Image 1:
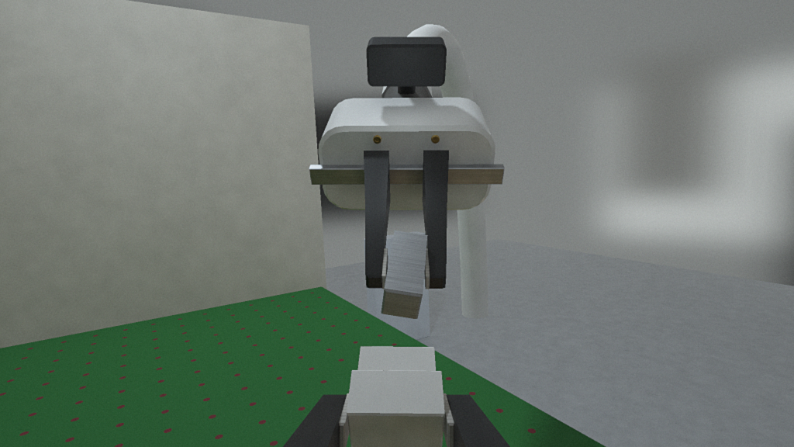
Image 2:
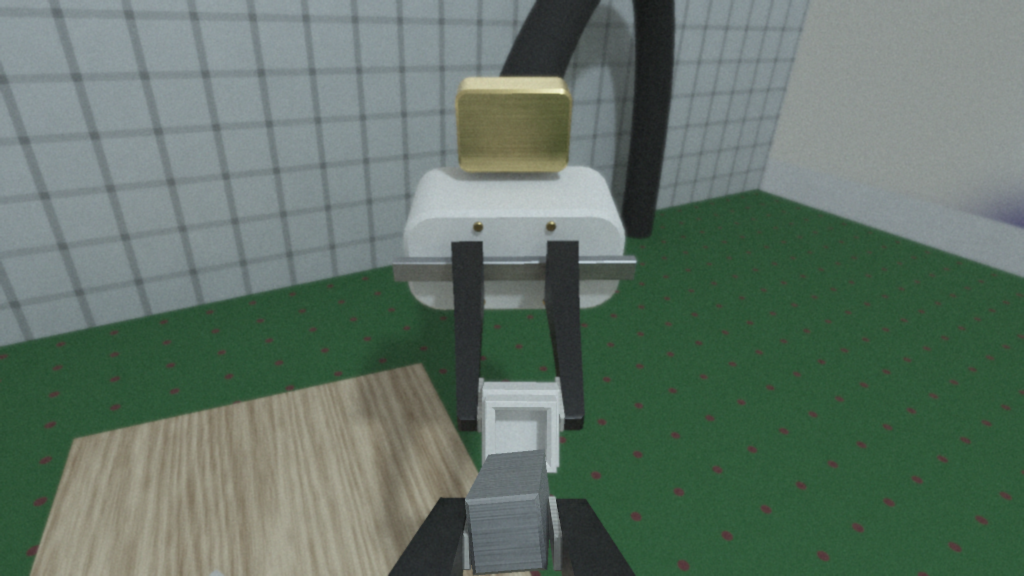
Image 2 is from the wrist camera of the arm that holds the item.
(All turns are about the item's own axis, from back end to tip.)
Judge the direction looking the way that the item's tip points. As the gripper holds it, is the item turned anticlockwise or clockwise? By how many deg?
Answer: anticlockwise, 7°
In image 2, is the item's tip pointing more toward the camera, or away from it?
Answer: away
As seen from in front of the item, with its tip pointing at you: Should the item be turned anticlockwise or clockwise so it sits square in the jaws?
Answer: anticlockwise
